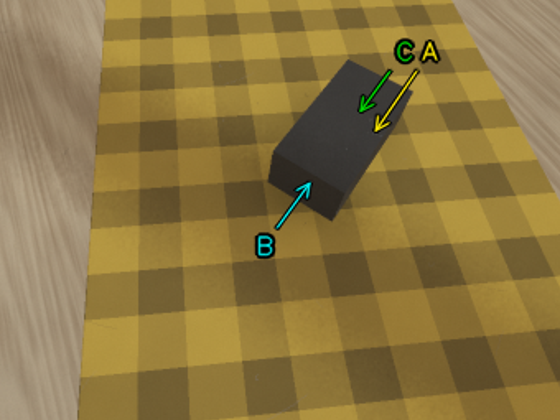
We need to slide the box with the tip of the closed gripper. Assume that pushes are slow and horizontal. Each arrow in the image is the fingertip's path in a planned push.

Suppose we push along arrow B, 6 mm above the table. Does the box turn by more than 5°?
No.

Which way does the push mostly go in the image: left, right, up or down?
up

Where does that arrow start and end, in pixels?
From (277, 227) to (309, 183)
